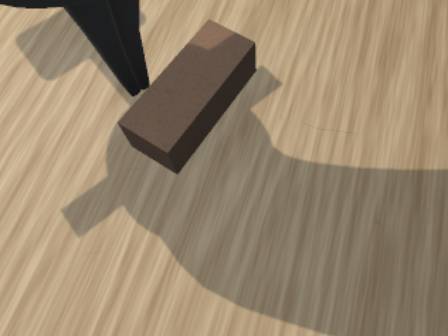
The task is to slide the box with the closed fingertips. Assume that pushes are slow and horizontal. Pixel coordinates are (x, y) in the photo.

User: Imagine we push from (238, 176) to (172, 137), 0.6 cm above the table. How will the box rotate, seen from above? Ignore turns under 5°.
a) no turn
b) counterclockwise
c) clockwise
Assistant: c
